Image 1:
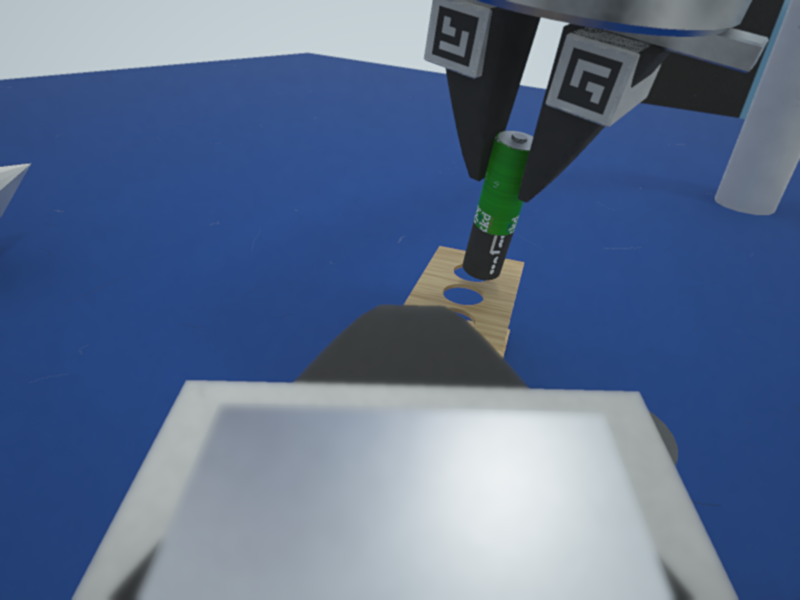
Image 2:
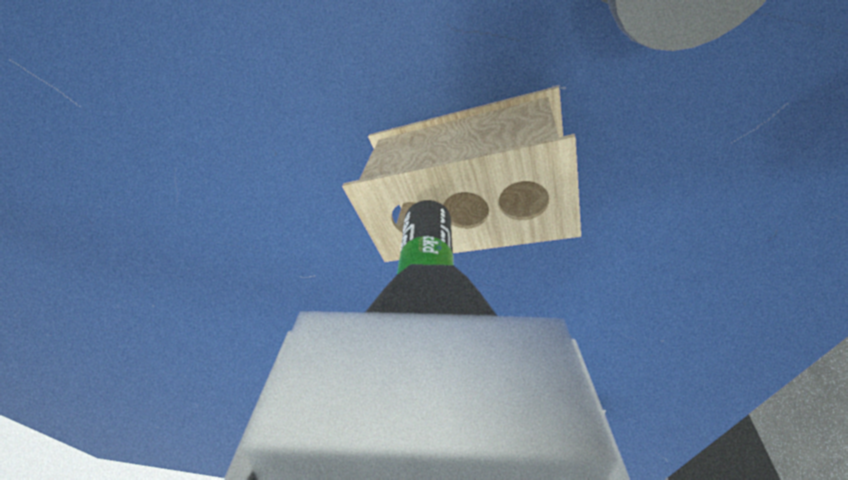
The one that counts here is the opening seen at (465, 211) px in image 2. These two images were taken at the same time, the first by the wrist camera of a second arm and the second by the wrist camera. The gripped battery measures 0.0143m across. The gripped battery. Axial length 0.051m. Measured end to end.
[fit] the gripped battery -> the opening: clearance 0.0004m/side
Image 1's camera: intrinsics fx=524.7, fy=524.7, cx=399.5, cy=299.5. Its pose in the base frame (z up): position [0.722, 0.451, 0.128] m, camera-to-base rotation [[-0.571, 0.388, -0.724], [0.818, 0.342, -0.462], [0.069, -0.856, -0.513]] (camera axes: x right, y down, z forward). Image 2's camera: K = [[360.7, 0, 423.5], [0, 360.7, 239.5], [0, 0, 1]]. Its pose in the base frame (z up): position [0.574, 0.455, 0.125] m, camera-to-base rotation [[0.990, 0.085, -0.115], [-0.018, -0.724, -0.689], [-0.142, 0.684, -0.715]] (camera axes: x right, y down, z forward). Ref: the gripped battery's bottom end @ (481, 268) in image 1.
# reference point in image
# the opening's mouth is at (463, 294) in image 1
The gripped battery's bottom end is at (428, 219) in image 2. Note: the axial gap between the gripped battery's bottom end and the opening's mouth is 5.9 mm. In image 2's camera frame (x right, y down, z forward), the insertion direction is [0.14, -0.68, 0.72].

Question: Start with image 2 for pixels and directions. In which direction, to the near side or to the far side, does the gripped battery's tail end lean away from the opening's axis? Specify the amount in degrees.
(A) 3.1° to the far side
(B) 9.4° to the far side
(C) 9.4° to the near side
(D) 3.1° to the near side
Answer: C
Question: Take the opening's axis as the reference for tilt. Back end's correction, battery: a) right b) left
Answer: b
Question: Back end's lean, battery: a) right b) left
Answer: a
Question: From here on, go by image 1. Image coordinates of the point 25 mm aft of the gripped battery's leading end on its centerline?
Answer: (498, 210)
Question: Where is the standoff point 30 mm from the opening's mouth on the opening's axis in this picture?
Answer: (475, 215)
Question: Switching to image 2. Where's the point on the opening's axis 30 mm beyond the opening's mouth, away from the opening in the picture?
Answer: (458, 283)
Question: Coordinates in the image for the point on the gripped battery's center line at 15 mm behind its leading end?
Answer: (426, 248)
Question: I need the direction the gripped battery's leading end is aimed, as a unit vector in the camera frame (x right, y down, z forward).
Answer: [0.03, -0.57, 0.82]
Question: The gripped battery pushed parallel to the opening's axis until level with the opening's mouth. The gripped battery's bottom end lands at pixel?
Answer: (430, 207)
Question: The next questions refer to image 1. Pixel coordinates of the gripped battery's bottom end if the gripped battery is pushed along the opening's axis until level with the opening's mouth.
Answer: (478, 282)
